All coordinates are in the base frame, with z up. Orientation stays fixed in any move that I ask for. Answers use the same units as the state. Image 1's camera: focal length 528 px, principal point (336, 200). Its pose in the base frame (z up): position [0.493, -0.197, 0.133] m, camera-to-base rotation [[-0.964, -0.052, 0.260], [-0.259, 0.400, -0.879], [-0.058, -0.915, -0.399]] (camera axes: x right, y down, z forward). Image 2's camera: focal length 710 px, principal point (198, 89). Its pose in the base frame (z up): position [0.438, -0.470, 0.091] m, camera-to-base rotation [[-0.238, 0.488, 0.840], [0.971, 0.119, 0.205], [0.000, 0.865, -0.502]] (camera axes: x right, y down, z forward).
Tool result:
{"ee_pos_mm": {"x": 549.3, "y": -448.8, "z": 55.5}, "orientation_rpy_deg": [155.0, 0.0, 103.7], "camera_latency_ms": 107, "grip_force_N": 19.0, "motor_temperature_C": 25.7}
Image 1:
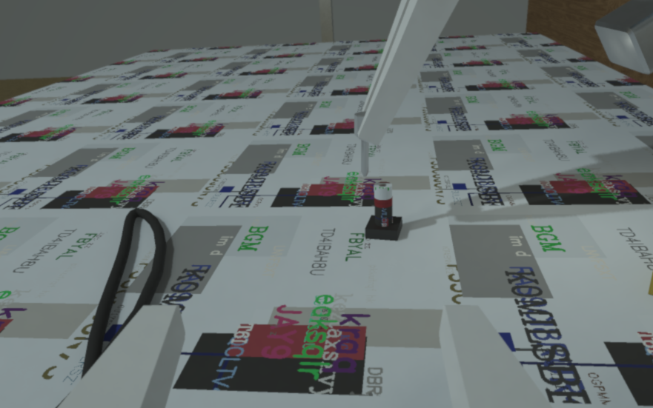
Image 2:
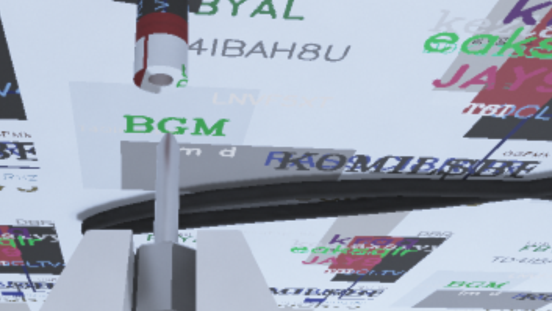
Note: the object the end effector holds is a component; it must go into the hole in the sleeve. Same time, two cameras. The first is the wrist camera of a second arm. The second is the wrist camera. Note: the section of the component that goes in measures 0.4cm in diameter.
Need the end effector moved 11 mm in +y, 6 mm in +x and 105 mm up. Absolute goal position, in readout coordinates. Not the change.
{"x": 555.3, "y": -437.8, "z": 160.5}
